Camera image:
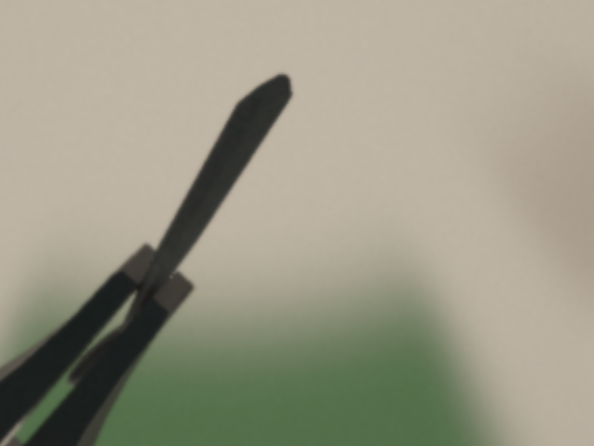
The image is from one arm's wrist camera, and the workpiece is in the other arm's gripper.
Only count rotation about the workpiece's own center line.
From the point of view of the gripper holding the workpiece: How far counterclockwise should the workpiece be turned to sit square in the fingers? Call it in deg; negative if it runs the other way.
-14
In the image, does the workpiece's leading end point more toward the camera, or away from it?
Toward
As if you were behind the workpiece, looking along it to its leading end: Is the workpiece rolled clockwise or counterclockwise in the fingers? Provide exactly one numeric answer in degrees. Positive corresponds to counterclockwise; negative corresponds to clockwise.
14
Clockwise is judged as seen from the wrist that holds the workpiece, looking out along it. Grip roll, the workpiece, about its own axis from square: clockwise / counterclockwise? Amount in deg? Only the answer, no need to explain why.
Counterclockwise, 14 deg
